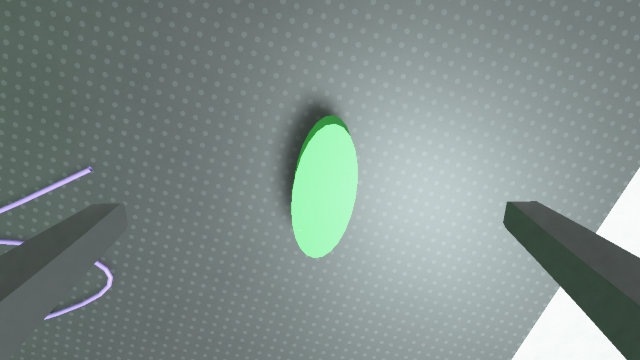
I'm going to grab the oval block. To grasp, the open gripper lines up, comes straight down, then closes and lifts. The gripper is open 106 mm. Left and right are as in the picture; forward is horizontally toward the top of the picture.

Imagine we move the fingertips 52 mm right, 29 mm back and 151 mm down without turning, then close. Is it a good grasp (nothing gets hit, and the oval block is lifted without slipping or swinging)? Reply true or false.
false

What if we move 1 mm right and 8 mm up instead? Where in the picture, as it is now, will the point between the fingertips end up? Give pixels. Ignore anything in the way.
(321, 226)

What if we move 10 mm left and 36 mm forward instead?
(276, 82)

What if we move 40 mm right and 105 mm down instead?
(390, 127)

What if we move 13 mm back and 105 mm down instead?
(316, 150)

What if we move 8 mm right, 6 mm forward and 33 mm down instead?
(338, 156)

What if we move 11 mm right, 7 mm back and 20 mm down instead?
(349, 207)

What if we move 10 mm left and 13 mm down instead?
(283, 194)

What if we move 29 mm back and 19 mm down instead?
(316, 262)
